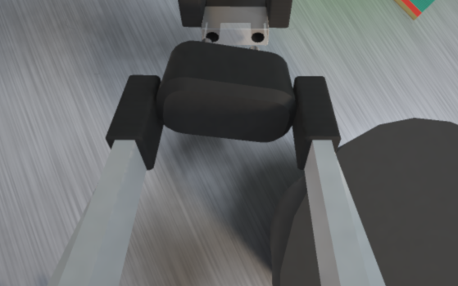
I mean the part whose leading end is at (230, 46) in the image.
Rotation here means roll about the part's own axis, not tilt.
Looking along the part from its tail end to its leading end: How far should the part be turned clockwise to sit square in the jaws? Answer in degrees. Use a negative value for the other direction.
-10

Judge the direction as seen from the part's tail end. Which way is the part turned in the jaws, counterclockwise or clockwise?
Clockwise

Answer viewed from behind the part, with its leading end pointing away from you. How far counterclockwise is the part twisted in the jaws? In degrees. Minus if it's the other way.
-10

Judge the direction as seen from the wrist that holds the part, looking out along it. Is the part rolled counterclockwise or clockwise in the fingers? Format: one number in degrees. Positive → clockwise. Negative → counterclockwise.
10
